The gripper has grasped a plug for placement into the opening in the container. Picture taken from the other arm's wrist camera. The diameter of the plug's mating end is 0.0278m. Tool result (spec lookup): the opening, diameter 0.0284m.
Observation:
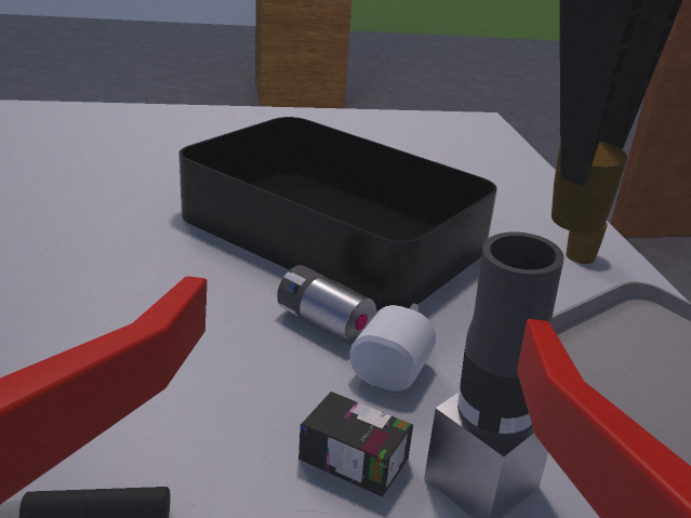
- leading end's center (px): (577, 219)
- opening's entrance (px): (522, 252)
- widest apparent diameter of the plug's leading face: 54 px
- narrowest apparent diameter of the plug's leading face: 24 px
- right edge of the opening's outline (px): (556, 257)
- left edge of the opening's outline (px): (490, 246)
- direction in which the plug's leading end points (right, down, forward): [-0.05, 0.84, 0.54]
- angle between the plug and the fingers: 1°
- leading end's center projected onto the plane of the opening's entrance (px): (577, 223)
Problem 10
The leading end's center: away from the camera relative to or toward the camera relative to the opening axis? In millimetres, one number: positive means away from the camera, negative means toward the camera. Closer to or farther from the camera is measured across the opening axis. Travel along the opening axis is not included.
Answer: 34.7
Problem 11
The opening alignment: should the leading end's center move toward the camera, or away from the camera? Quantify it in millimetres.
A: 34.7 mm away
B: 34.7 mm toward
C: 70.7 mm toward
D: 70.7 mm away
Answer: B
